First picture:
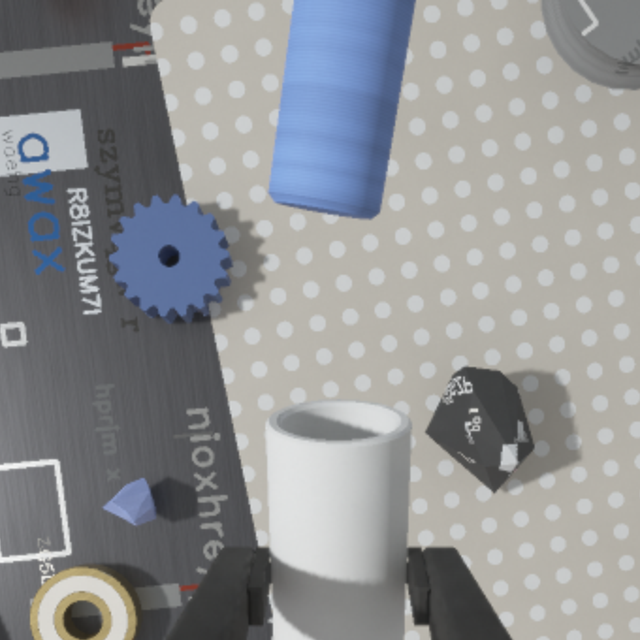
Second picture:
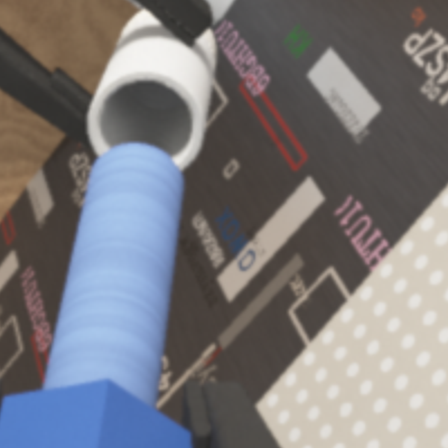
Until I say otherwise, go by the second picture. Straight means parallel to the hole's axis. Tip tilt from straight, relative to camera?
12.3° toward the camera.
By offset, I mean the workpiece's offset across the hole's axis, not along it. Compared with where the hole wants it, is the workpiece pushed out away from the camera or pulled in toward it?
Pulled in
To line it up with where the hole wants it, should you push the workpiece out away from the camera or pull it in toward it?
Push out
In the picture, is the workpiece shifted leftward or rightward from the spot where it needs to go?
It's shifted rightward.
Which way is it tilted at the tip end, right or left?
left
